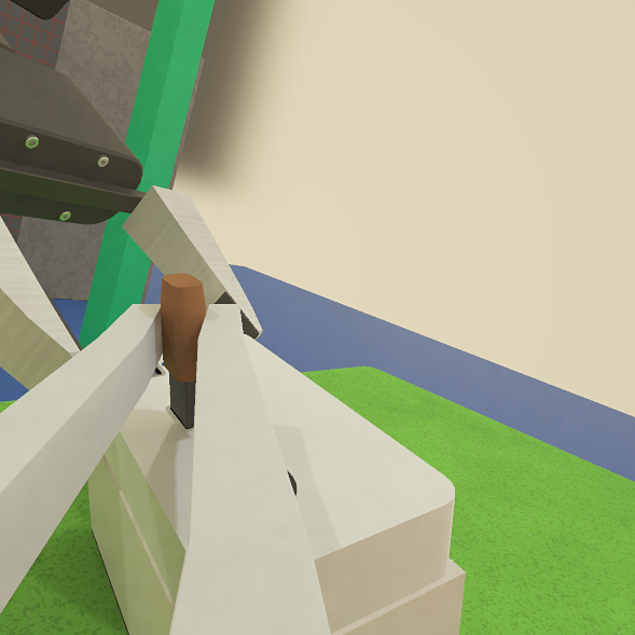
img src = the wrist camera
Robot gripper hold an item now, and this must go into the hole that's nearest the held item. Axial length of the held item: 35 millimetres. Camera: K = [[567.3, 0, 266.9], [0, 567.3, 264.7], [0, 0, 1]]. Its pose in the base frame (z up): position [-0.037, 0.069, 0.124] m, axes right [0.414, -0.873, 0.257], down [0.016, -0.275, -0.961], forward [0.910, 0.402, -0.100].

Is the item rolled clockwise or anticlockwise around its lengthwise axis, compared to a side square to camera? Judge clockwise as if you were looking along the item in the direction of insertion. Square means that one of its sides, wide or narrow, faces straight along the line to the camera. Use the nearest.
Anticlockwise
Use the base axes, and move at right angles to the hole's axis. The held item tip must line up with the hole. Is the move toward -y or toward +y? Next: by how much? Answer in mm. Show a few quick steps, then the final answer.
Move to the right ≈ 0.0 mm, along [0.54, -0.80, 0.27]
Move away from the viewer ≈ 6.7 mm, along [0.81, 0.58, 0.10]
y: 0.0 × -0.8 + 6.7 × 0.58 = 3.9 mm
=> +y, 3.9 mm
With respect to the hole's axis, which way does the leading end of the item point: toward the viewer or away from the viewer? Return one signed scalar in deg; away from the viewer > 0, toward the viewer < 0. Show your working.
If it were straight, the item would be seen about 61° from end-on
It's seen about 62° from end-on
Its tail end leans 62 - 61 = 1° away from the viewer, so its leading end points toward the viewer
=> -1
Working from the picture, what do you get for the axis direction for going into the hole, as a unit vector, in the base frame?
[0.23, -0.16, -0.96]
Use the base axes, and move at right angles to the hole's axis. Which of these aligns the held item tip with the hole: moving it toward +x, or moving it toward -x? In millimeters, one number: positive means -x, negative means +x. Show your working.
Move to the right ≈ 0.0 mm, along [0.54, -0.80, 0.27]
Move away from the viewer ≈ 6.7 mm, along [0.81, 0.58, 0.10]
x: 0.0 × 0.54 + 6.7 × 0.81 = 5.4 mm
=> -5.4
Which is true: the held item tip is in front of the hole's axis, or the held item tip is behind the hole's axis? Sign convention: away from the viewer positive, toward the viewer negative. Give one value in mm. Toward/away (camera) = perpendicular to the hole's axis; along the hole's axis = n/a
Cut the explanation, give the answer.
-6.7
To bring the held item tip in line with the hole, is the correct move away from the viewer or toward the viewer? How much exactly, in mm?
Away, 6.7 mm
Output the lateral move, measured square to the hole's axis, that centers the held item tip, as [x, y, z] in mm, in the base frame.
[5.4, 3.9, 0.7]
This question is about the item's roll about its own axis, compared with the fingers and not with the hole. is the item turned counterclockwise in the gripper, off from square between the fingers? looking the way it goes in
yes
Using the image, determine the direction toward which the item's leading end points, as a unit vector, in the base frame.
[0.23, -0.17, -0.96]
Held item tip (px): (187, 415)
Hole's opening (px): (187, 416)
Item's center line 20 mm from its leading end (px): (184, 339)
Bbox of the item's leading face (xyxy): [170, 403, 204, 428]
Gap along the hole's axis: 3.9 mm
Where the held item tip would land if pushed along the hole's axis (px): (187, 429)
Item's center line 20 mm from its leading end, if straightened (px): (184, 339)
